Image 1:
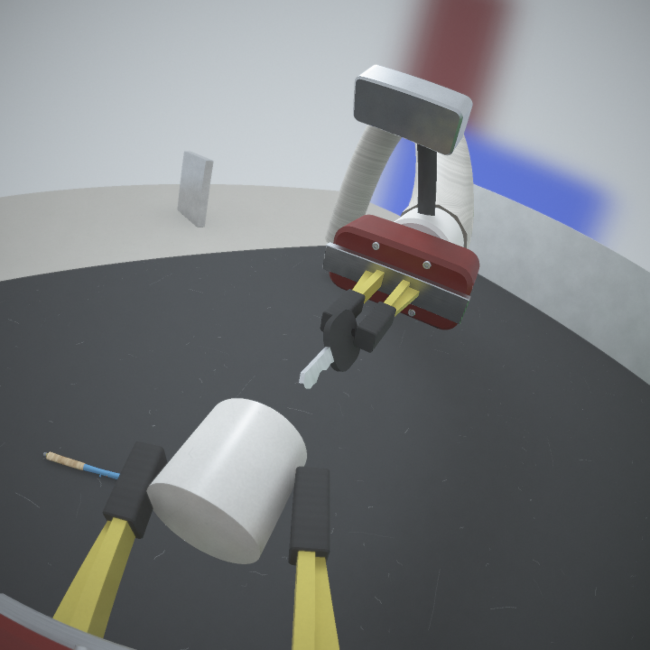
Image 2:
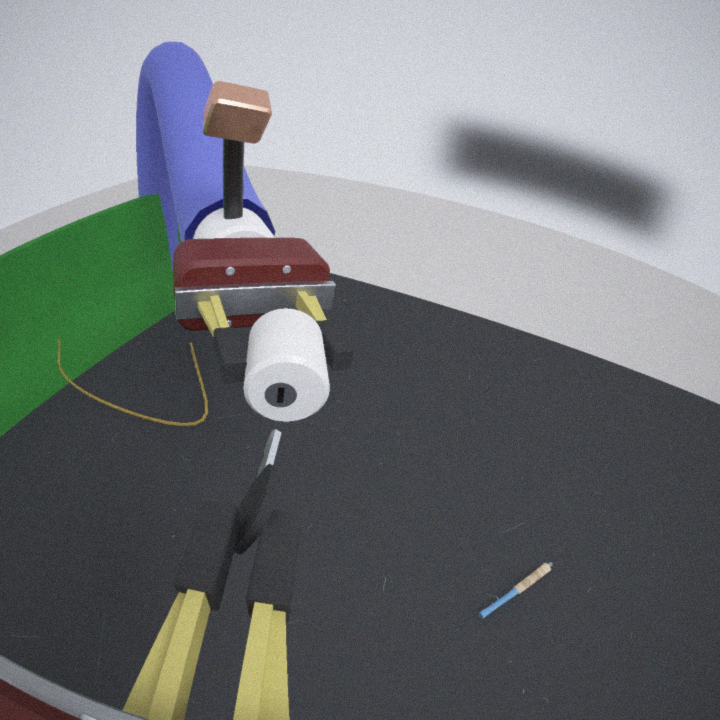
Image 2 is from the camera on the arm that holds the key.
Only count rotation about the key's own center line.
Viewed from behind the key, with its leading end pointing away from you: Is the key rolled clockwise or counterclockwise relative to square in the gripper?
clockwise

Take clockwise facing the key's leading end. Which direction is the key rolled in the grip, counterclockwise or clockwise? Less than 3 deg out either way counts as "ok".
counterclockwise

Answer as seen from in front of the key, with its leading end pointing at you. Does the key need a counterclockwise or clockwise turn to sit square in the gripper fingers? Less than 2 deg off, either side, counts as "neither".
clockwise

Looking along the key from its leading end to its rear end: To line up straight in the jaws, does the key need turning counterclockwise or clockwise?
clockwise
